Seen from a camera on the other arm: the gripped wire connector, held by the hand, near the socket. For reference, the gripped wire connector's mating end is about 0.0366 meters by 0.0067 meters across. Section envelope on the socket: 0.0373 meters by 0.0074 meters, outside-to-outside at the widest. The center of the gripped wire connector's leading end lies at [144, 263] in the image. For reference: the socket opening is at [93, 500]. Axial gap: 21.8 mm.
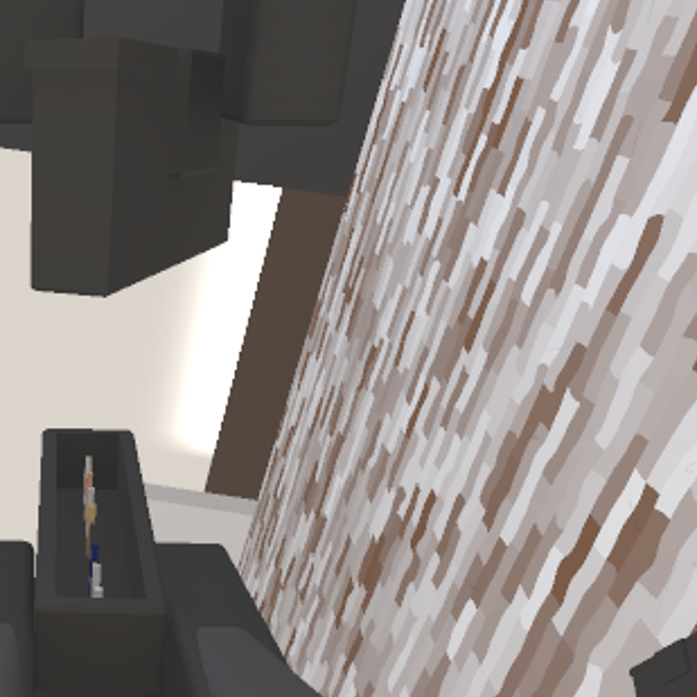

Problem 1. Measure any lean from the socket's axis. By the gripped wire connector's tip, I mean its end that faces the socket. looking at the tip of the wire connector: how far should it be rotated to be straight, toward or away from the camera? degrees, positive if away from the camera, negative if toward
+2°
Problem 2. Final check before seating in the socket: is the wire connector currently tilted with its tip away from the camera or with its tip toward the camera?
It is tilted with its tip 2° toward the camera.
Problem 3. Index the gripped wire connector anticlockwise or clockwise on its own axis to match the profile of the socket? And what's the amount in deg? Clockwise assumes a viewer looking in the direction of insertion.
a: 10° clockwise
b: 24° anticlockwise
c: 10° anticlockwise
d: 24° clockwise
b
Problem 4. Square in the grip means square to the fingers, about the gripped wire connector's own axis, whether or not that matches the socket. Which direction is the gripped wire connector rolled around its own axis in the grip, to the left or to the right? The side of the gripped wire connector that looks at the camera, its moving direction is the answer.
left
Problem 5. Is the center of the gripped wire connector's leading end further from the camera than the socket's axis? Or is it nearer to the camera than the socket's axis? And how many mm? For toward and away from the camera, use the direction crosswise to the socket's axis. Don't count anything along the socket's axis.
7.7 mm further
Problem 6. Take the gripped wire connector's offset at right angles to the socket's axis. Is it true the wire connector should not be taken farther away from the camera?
Yes
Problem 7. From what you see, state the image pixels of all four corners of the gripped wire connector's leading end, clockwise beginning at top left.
[30, 291], [169, 239], [228, 243], [107, 298]
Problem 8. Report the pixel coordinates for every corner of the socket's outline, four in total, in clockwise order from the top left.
[56, 432], [119, 433], [146, 599], [55, 596]
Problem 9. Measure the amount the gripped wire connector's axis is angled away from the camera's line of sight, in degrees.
82
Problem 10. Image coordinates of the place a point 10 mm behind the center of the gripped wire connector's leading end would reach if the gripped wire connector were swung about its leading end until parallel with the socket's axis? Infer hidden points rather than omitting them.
[151, 151]
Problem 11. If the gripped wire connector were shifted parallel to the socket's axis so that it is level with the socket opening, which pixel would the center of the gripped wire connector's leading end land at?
[130, 471]
